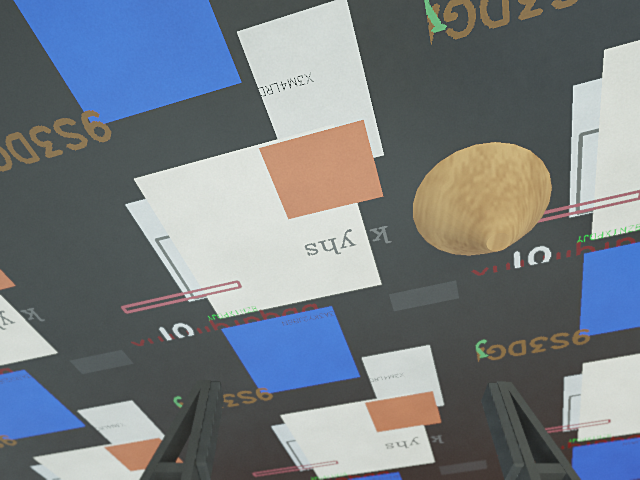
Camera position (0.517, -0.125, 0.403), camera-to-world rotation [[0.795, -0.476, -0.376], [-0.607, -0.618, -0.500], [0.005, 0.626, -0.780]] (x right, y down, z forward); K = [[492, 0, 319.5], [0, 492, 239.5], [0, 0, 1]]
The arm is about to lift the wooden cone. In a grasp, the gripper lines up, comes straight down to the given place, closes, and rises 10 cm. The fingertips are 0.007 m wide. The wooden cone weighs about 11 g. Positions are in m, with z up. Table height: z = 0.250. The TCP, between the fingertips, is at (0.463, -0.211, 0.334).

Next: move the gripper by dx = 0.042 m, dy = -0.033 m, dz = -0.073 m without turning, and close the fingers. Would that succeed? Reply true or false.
false

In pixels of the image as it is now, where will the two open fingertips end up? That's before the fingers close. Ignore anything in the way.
(404, 213) and (578, 215)

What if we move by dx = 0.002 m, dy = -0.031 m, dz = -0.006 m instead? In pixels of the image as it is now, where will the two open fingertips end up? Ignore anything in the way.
(311, 421) and (534, 422)

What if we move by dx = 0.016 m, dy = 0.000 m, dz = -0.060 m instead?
(286, 210) and (479, 212)

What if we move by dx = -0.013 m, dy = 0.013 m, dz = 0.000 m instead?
(143, 383) and (409, 384)

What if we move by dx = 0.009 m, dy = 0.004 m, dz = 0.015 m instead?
(229, 430) and (536, 431)
